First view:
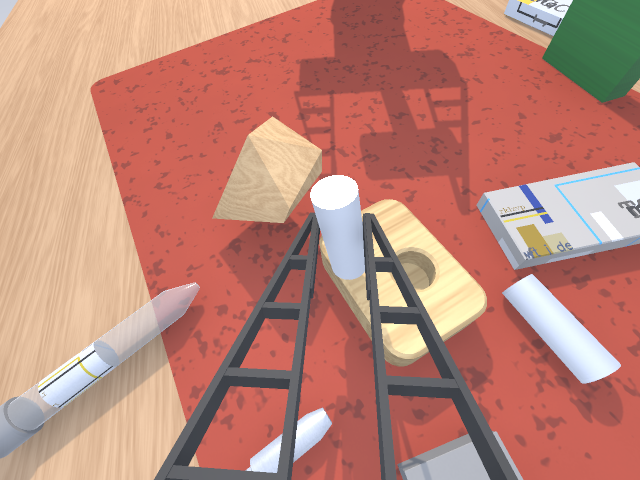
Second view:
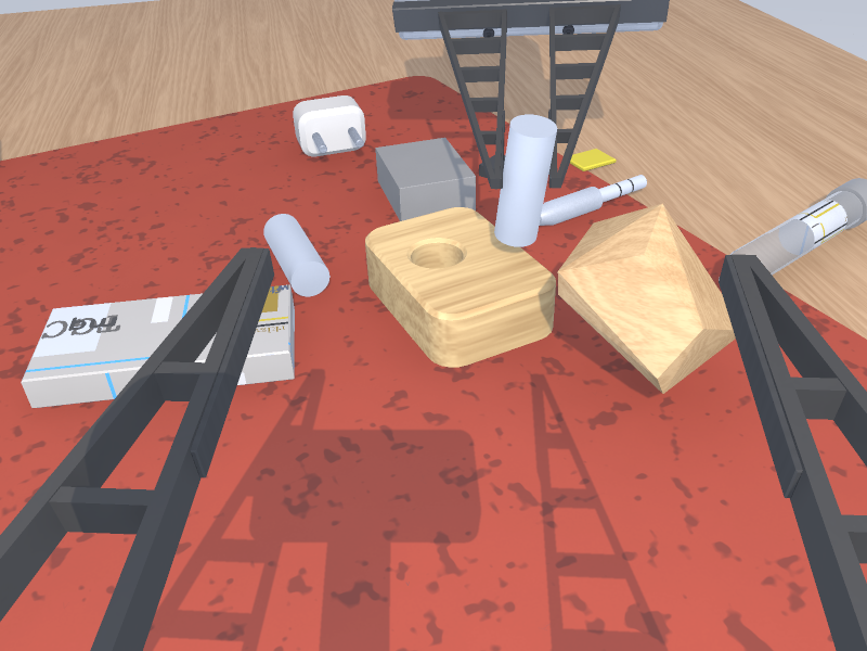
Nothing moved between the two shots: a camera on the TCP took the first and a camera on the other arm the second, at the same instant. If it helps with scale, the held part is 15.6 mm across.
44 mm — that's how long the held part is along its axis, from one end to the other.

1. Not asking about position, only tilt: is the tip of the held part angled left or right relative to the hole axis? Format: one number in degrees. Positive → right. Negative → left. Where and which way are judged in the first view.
8
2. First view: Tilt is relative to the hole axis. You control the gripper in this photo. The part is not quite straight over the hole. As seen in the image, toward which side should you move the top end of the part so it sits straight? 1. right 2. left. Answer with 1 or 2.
1
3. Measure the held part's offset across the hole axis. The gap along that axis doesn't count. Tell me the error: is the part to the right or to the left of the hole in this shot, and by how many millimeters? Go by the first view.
To the left, 27.8 millimeters
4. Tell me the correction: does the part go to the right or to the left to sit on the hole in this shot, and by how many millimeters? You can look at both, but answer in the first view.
To the right, 27.8 millimeters
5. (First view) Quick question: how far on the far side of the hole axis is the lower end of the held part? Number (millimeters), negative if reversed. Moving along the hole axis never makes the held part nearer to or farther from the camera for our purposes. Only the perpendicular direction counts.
-8.6
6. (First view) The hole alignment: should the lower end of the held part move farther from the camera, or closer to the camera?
farther
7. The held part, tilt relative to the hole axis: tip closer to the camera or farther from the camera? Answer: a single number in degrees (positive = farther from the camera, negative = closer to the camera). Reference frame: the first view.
-4
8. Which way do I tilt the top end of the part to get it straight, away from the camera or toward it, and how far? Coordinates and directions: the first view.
Toward the camera, 4 degrees
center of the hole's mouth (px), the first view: [413, 268]
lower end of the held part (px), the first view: [349, 264]
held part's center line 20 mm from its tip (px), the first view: [343, 236]
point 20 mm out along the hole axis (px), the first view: [423, 247]
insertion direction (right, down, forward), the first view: [0.08, 0.51, 0.86]
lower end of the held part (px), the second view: [515, 234]
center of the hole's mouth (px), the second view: [436, 252]
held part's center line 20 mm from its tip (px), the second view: [523, 187]
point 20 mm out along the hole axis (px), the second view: [435, 204]
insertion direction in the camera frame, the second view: [0.03, 0.81, 0.58]
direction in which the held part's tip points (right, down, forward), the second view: [-0.07, 0.74, 0.67]
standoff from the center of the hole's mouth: 7.7 mm
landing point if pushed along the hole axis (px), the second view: [515, 252]
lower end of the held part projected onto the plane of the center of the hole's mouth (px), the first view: [349, 271]
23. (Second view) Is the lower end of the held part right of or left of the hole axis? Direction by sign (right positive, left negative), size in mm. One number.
29.1
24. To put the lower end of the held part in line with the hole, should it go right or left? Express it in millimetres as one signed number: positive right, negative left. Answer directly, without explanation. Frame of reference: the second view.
-29.1
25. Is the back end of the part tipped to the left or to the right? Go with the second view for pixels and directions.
right
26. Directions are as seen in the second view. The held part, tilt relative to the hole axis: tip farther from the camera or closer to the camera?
farther
